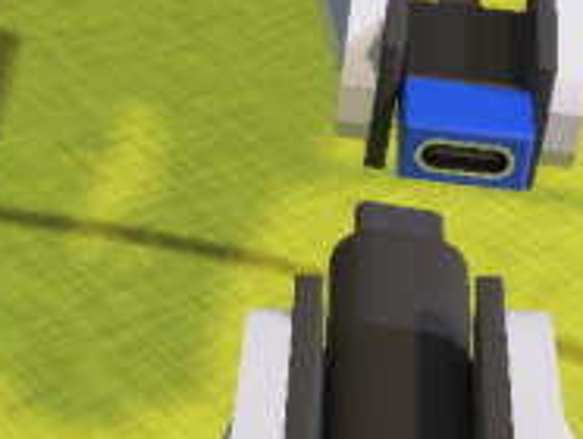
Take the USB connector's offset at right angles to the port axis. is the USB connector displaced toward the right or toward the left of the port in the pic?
toward the left
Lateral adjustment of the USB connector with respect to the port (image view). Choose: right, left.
Right
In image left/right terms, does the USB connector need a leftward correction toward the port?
No
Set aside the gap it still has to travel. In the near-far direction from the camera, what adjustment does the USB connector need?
Move it farther from the camera.
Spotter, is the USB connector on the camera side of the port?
Yes
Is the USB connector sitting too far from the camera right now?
No
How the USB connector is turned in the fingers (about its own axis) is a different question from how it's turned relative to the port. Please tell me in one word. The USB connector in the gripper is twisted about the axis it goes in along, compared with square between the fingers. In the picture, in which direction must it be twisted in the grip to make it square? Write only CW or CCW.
CCW
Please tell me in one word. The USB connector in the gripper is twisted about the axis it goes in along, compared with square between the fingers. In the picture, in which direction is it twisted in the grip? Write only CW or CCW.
CW
